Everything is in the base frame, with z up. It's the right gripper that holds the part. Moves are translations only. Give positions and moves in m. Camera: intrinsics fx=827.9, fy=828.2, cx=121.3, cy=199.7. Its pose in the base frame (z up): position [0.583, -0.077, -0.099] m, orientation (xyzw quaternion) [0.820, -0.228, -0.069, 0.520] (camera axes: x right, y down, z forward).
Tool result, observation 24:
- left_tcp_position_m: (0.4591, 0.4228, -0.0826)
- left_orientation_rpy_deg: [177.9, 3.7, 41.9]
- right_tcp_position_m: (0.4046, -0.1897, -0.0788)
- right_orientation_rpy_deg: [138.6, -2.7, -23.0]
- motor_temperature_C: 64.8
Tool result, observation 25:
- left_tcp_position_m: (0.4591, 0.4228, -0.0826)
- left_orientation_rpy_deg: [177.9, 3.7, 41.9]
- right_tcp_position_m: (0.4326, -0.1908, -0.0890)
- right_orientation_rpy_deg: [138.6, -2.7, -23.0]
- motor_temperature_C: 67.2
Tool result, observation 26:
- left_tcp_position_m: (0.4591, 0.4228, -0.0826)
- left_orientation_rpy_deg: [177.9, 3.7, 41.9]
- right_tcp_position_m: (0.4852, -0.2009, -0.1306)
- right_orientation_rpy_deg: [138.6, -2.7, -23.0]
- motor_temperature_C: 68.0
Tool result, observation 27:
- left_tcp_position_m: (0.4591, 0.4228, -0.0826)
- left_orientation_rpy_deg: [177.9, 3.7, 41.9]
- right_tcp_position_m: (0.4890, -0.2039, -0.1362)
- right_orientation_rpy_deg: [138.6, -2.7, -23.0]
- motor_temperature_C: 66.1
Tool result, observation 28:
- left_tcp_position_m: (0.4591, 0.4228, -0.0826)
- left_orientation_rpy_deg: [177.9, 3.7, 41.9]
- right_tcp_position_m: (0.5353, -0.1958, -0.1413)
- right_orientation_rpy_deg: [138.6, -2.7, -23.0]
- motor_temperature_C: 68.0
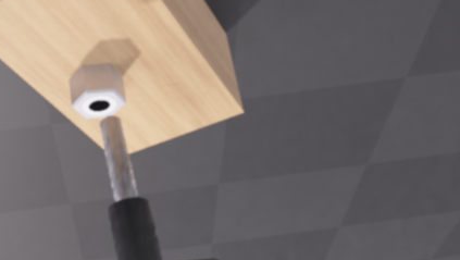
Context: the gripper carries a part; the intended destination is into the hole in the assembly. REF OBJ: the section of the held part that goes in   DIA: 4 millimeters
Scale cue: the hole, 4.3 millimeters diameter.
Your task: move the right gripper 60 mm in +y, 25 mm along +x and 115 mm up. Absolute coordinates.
(0.5603, -0.1358, -0.0263)
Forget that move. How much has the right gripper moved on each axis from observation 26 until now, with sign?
(0.0501, 0.0051, -0.0107)
